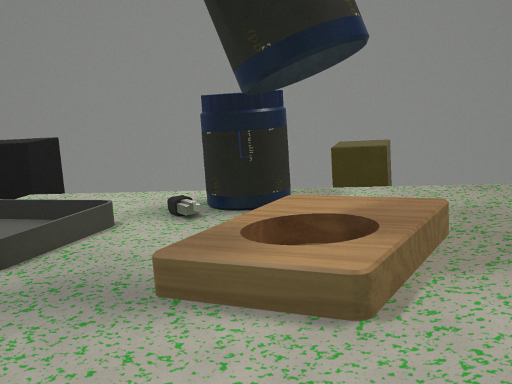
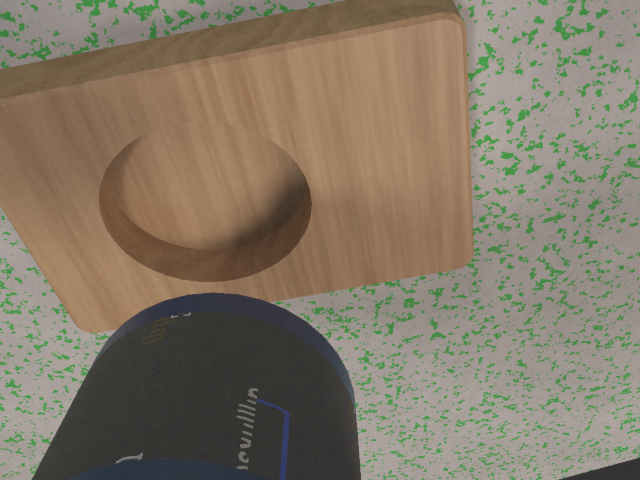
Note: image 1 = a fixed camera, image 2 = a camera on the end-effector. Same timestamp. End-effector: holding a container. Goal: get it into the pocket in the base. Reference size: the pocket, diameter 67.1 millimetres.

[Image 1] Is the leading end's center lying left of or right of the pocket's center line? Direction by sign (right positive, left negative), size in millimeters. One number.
+2.8
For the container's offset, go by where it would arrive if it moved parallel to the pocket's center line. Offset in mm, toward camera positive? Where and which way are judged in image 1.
-5.6 mm
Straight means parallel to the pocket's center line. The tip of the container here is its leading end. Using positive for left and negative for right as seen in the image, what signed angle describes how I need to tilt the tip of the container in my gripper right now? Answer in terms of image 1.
19°
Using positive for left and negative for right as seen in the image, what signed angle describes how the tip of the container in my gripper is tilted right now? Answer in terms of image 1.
-19°
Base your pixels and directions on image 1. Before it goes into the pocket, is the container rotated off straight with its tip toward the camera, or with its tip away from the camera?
It's rotated with its tip toward the camera.
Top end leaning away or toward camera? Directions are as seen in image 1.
away
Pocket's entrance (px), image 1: [309, 227]
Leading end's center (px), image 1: [306, 69]
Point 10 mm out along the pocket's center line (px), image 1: [307, 207]
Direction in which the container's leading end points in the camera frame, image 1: [0.38, 0.92, 0.00]
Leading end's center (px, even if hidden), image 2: [222, 407]
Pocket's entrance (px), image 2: [207, 209]
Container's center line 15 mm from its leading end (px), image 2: [214, 447]
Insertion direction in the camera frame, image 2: [-0.08, -0.68, 0.73]
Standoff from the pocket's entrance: 75.5 mm
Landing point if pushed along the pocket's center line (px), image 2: [226, 206]
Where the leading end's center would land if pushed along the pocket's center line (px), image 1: [314, 224]
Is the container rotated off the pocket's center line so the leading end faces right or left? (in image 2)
Right
